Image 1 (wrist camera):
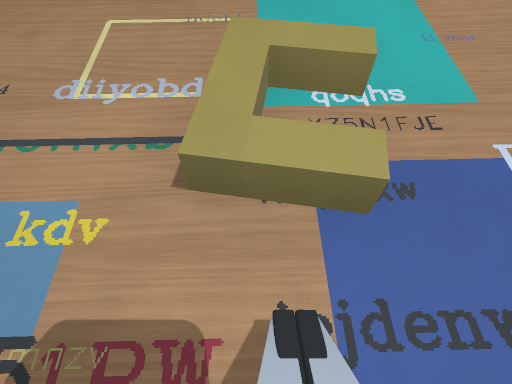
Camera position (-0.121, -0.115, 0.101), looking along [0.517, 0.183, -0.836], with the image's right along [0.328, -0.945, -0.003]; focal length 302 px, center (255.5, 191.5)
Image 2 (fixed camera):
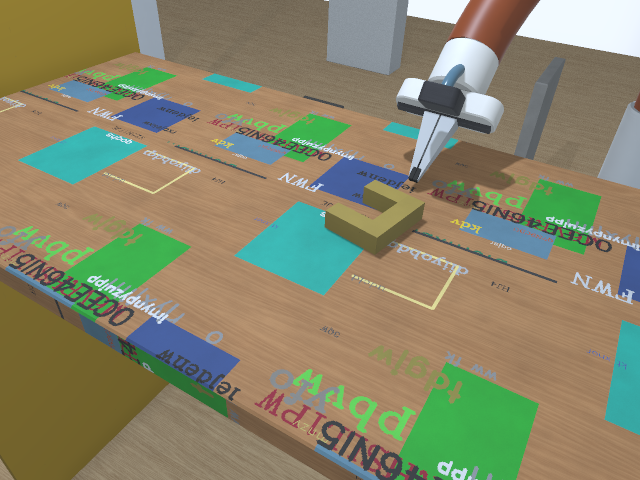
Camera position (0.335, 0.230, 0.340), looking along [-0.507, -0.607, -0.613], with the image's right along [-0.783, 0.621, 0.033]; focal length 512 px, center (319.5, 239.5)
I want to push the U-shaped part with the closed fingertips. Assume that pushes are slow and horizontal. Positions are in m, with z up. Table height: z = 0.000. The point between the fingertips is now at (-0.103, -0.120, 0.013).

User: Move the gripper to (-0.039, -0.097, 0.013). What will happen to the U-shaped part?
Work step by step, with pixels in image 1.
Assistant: The push goes from (293, 321) to (281, 138).
In image 1, it goes mostly up.
The center of mass is at (277, 100).
The push's line passes through the center of mass.
Pushing up, through the center of mass, slides it with almost no turn.
Answer: It slides along with almost no turn.
